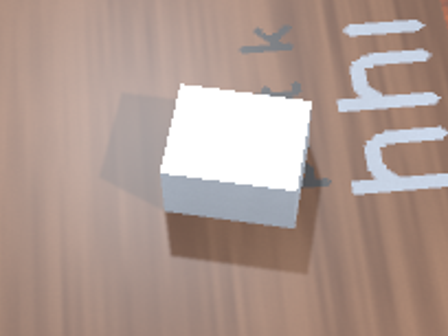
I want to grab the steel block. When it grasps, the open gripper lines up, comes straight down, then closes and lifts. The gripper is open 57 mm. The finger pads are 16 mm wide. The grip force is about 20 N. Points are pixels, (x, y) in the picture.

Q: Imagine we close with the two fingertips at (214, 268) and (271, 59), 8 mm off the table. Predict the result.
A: It's held firmly, and lifts cleanly.
